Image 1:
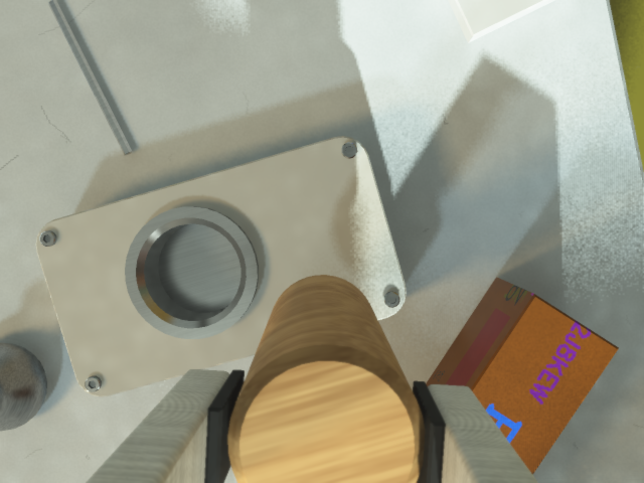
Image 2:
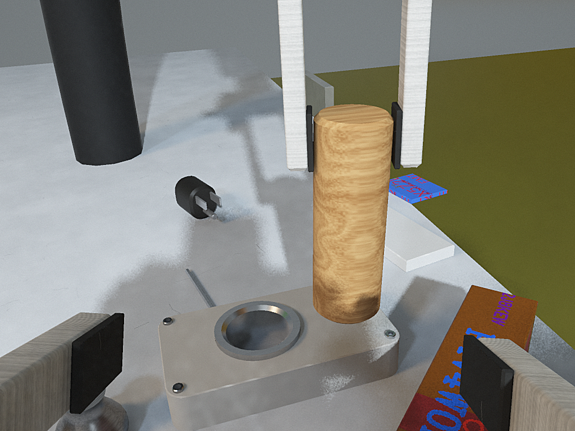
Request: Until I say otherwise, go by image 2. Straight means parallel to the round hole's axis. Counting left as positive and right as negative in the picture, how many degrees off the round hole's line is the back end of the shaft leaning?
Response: -2°
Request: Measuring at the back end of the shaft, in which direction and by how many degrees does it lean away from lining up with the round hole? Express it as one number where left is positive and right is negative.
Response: -2°
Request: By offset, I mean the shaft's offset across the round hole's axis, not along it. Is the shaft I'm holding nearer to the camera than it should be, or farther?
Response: It's nearer than it should be.
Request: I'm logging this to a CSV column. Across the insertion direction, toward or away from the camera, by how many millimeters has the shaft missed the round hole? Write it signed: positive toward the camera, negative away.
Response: 12.9
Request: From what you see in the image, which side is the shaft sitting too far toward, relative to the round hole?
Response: The right
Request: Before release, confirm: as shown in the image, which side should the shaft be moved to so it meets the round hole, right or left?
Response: Left
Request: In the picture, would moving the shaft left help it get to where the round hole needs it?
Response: Yes
